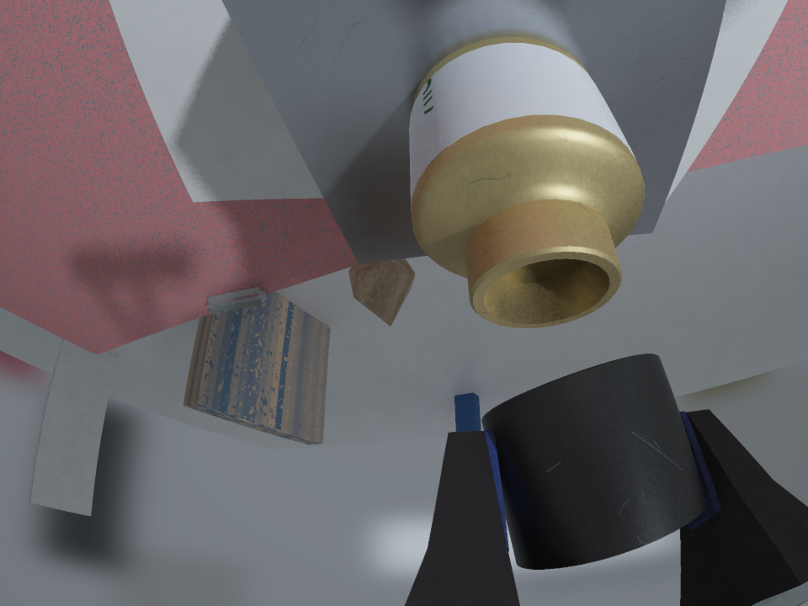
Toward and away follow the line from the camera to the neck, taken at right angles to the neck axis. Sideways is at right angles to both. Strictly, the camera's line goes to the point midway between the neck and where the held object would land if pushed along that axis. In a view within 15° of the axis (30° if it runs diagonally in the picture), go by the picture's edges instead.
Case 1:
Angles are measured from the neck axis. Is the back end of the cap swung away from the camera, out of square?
Yes
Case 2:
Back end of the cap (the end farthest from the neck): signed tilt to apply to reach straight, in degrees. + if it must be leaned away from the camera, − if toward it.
-5°
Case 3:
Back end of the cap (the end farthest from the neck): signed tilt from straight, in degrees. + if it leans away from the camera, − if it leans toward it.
5°
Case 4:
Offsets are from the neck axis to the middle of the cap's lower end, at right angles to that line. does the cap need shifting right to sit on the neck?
no
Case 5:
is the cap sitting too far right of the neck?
yes
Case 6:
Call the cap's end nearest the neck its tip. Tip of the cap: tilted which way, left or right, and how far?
10° to the left
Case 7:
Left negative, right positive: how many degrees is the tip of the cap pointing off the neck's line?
-10°
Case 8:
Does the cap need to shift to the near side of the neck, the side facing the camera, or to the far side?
near
